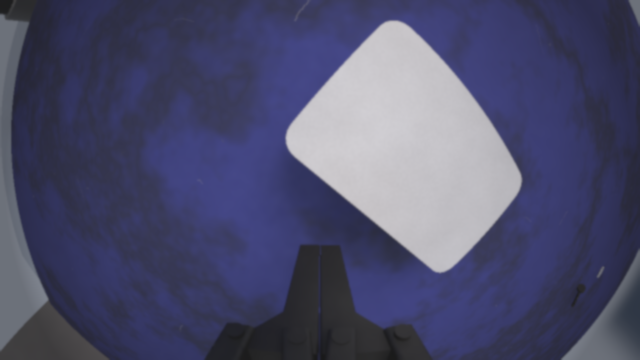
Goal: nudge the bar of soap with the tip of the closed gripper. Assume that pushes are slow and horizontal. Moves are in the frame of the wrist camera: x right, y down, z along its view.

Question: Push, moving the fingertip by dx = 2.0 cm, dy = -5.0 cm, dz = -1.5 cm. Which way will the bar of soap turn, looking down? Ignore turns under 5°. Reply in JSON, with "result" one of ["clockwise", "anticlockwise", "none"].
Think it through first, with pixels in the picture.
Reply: The push goes from [319, 261] to [378, 134].
In the picture, it goes mostly up.
The center of mass is at [418, 157].
The push's line passes left of the center of mass.
Pushing up, left of the center of mass, turns it clockwise.
Answer: {"result": "clockwise"}
